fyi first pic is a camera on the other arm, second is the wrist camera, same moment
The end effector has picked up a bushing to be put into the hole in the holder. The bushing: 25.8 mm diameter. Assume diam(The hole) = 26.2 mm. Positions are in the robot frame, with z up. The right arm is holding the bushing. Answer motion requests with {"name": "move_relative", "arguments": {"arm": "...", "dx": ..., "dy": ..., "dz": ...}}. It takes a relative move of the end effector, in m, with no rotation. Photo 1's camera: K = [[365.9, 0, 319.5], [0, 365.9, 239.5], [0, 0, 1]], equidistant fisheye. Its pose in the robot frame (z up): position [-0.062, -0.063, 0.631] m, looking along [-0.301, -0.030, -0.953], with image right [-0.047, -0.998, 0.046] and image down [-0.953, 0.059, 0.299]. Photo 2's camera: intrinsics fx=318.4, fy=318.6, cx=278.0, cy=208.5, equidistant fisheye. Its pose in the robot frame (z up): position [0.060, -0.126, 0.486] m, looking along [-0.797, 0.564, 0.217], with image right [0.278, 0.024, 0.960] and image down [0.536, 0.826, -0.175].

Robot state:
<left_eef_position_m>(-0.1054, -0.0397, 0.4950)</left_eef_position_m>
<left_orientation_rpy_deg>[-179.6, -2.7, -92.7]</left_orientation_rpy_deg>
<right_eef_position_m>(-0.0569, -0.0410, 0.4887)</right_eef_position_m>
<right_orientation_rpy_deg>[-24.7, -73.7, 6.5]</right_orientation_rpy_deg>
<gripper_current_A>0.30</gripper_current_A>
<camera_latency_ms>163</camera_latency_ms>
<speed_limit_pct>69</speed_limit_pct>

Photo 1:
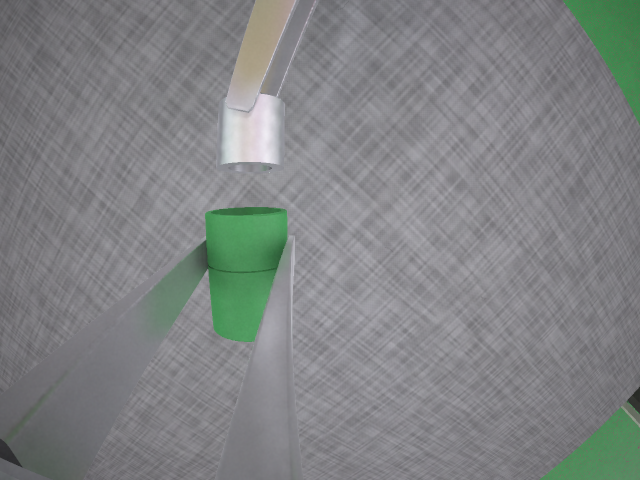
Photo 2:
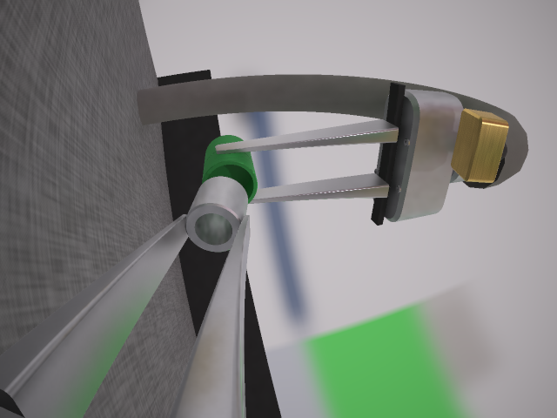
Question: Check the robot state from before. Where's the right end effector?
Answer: (-0.0569, -0.0410, 0.4887)
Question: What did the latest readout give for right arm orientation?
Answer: [-24.7, -73.7, 6.5]
